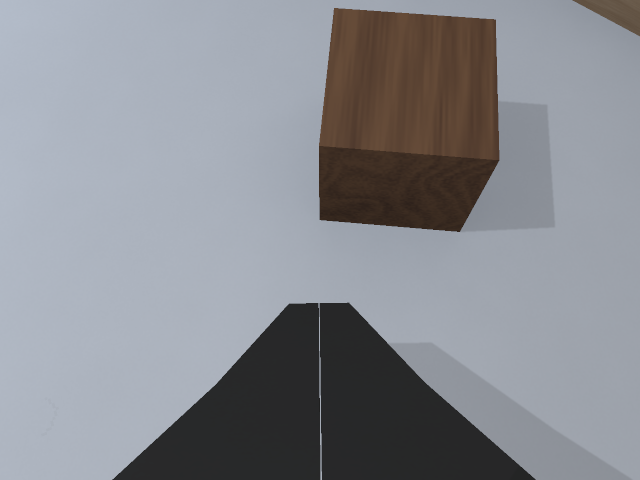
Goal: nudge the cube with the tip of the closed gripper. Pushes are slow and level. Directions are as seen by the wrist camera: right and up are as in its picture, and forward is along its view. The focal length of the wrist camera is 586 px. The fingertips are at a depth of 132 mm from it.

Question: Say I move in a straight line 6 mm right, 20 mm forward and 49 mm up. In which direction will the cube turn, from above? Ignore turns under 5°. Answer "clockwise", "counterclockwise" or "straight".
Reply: clockwise

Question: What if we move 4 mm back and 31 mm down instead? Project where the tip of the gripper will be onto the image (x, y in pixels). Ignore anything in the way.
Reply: (319, 464)

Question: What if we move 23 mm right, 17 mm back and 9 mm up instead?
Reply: (436, 285)
